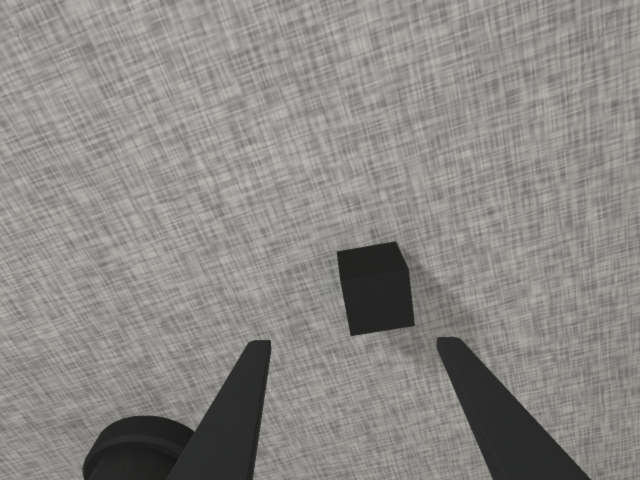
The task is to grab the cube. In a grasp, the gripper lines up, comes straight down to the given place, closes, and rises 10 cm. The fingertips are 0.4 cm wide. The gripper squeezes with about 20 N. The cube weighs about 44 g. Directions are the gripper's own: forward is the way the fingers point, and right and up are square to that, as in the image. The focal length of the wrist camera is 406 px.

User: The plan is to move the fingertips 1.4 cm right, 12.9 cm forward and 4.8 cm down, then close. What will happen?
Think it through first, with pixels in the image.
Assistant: Open fingertips: (318, 275) and (391, 274)
Their height above the table: 0.6 cm
Way in: a finger hits the cube at (402, 302).
Answer: A finger hits the cube on the way in.

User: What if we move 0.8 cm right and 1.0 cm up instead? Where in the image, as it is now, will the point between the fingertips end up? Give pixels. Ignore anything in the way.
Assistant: (386, 312)

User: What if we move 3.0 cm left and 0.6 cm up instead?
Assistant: (240, 325)

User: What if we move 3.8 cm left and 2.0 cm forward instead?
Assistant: (228, 305)

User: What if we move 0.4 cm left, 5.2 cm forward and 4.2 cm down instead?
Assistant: (332, 347)
